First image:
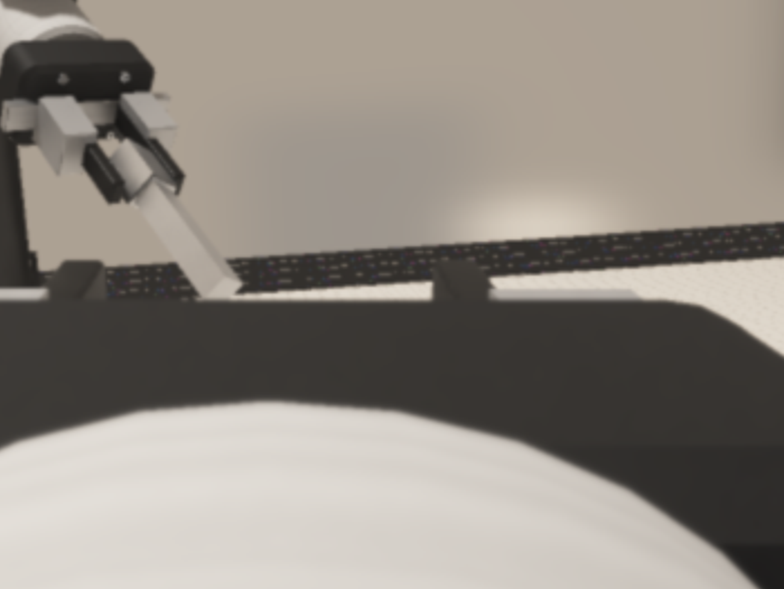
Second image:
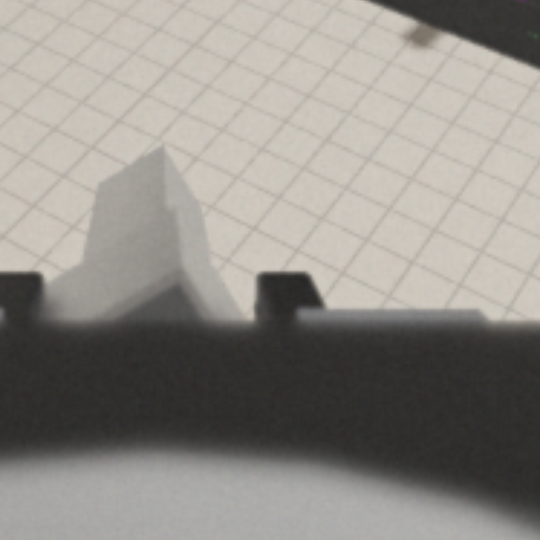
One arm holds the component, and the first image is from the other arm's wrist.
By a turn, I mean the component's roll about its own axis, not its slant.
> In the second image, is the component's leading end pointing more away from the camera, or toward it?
away
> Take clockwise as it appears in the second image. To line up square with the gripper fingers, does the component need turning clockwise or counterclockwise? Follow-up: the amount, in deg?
31.5 deg clockwise
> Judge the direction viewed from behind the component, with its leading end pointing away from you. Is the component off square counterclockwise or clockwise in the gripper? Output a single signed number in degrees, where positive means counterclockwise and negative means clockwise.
31.5
